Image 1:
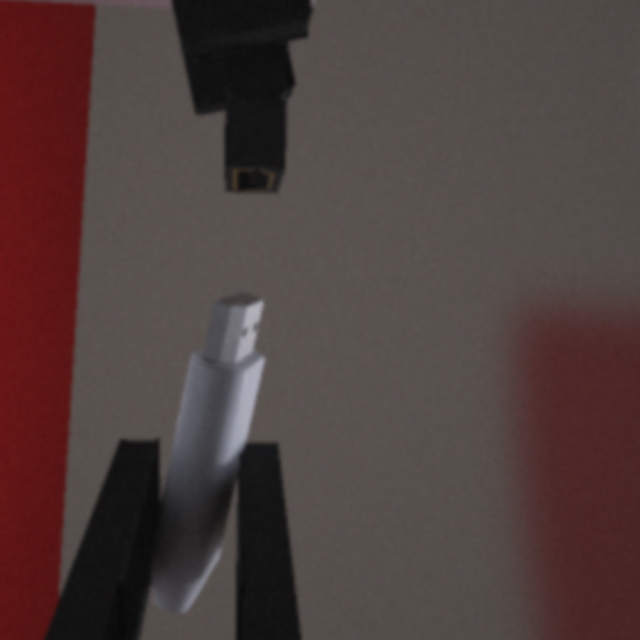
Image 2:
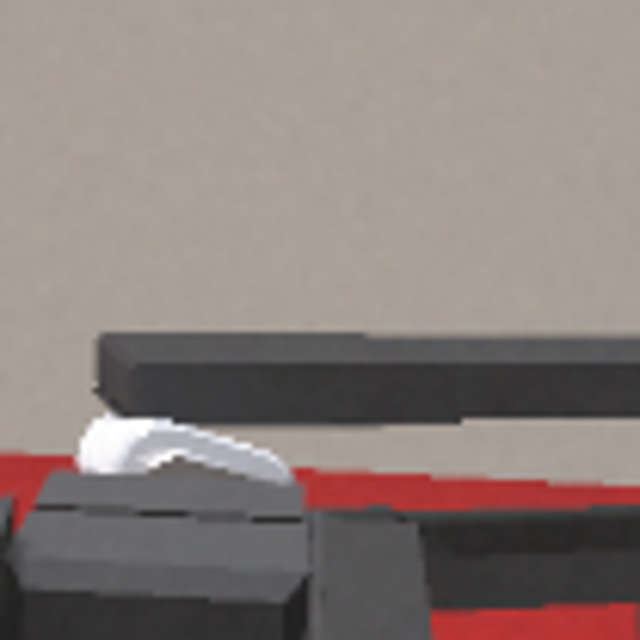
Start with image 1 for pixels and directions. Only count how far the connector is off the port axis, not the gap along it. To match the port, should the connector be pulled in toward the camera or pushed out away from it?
Pushed out

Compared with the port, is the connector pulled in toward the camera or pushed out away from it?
Pulled in

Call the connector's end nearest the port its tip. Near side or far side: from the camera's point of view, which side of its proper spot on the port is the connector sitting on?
Near side

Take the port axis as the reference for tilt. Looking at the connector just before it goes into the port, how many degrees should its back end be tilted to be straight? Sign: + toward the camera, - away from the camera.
+11°

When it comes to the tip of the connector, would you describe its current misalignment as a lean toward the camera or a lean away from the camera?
Toward

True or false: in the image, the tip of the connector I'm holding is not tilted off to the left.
True

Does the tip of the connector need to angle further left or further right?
Further left

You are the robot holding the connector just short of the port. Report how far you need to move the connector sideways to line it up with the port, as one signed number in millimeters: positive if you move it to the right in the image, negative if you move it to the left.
+1.2 mm
